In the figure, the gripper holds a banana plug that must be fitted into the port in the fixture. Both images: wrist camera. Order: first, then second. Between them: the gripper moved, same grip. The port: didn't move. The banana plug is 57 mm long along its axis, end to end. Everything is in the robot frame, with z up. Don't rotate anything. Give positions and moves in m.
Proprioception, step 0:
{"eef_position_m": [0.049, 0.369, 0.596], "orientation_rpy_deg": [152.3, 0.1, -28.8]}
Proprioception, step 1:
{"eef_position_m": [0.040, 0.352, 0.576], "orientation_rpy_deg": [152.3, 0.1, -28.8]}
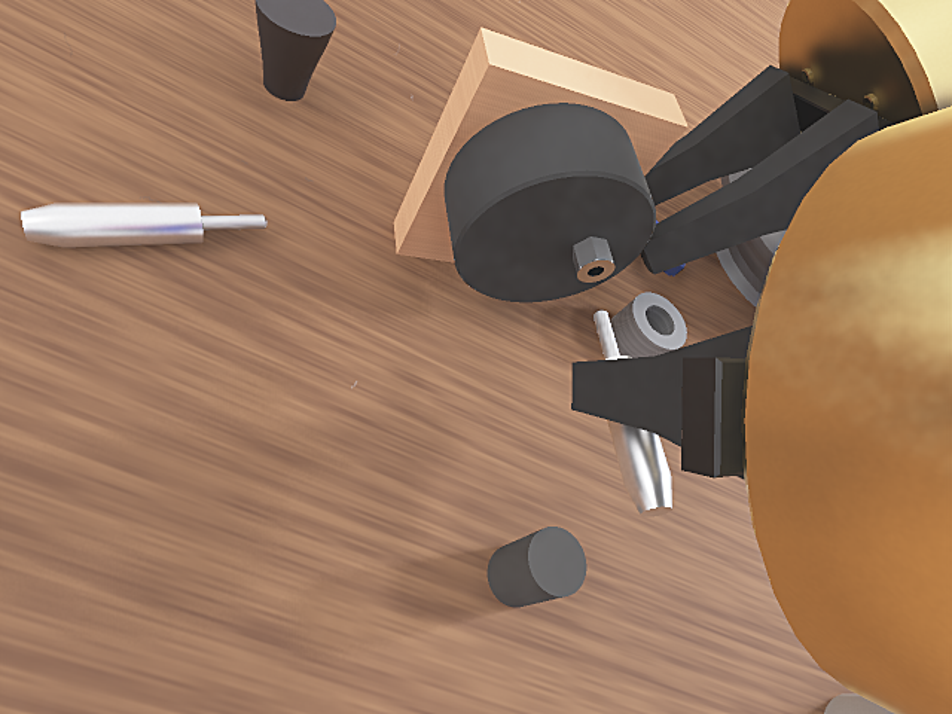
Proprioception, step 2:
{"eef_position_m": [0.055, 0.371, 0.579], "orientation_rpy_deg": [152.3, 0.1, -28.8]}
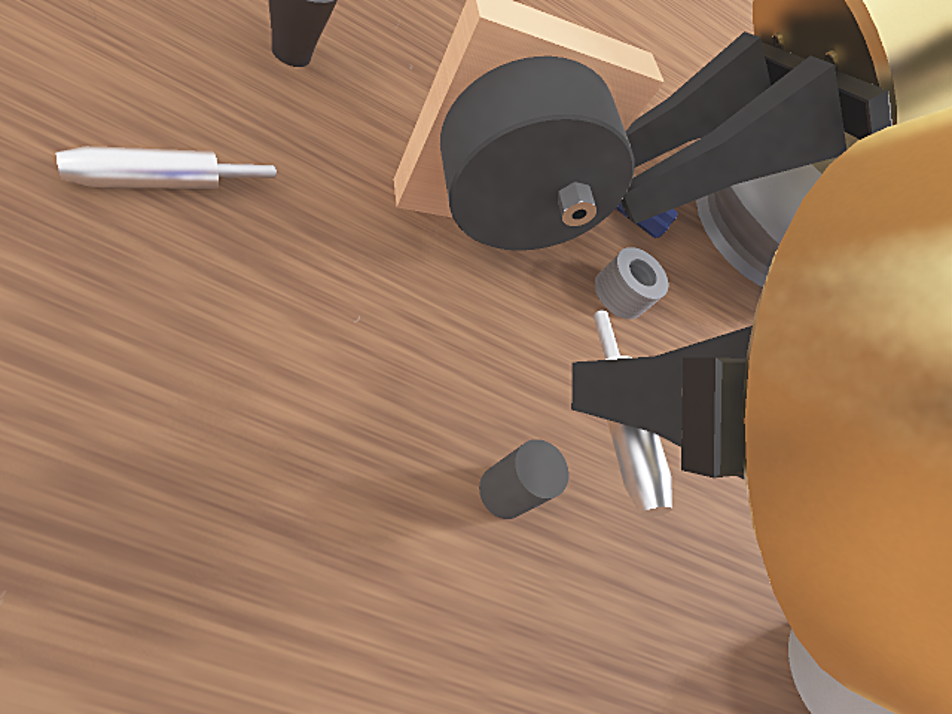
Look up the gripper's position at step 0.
[0.049, 0.369, 0.596]
